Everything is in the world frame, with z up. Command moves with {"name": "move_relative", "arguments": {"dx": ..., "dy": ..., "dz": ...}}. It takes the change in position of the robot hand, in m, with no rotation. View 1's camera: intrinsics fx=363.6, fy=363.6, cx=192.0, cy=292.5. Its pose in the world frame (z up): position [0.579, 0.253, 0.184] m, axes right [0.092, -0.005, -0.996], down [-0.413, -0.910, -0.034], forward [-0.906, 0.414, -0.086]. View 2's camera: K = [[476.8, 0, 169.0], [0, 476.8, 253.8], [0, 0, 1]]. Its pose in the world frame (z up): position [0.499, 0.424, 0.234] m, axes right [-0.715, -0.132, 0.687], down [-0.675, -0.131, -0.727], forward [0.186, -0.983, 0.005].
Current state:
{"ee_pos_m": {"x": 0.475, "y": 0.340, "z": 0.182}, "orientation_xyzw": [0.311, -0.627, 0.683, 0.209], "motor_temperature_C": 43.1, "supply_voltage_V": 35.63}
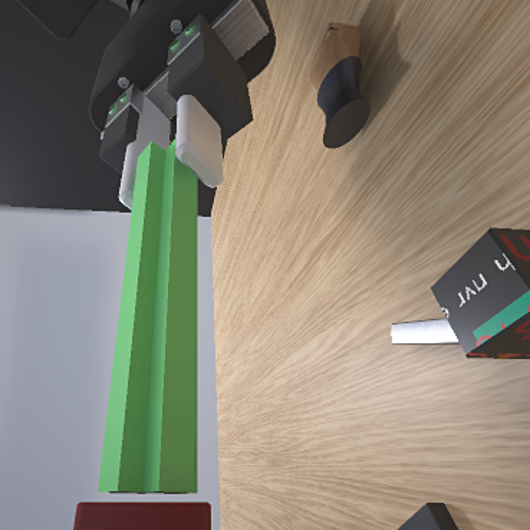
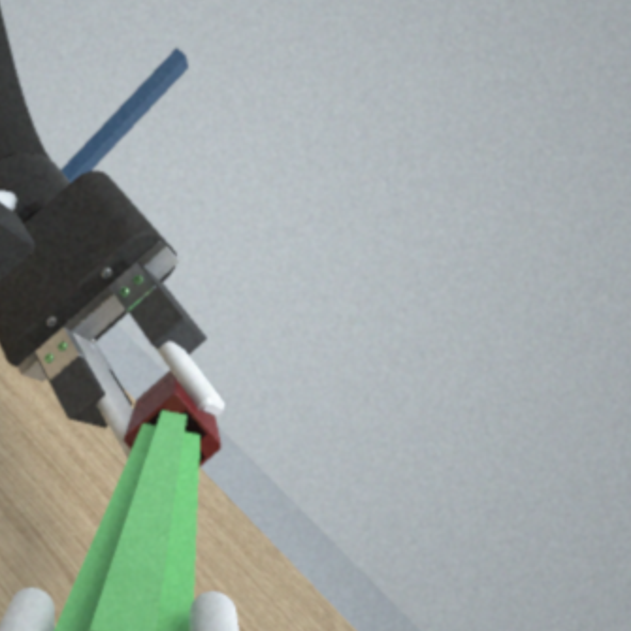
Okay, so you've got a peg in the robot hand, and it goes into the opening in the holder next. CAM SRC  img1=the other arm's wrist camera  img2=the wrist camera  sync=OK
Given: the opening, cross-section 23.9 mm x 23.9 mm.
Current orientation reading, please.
[0.311, -0.627, 0.683, 0.209]
